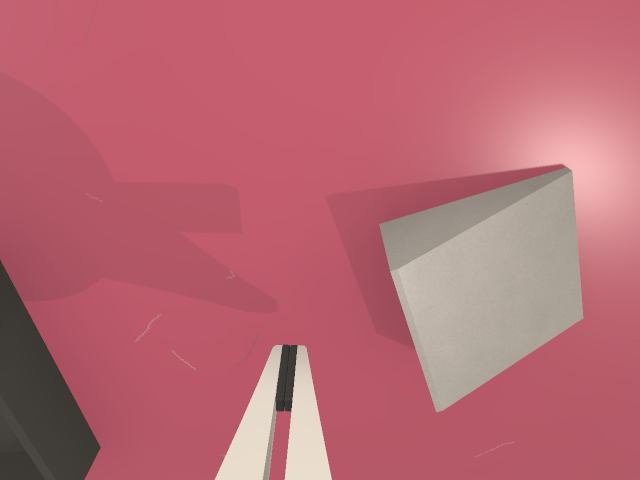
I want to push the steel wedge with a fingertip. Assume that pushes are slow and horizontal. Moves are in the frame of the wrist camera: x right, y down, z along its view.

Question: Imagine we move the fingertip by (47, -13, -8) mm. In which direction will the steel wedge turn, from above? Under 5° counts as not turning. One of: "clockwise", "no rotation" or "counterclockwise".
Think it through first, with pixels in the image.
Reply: The push goes from (290, 350) to (439, 314).
In the image, it goes mostly right.
The center of mass is at (469, 293). Projected to the push's height, it's at (475, 306).
The push's line passes through the center of mass.
Pushing right, through the center of mass, slides it with almost no turn.
Answer: no rotation

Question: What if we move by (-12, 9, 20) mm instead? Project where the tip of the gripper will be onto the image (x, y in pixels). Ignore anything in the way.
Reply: (262, 360)

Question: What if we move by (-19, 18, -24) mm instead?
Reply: (213, 439)

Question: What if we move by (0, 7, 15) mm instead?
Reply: (293, 357)

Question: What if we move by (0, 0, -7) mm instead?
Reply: (288, 355)

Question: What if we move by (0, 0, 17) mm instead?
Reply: (293, 338)
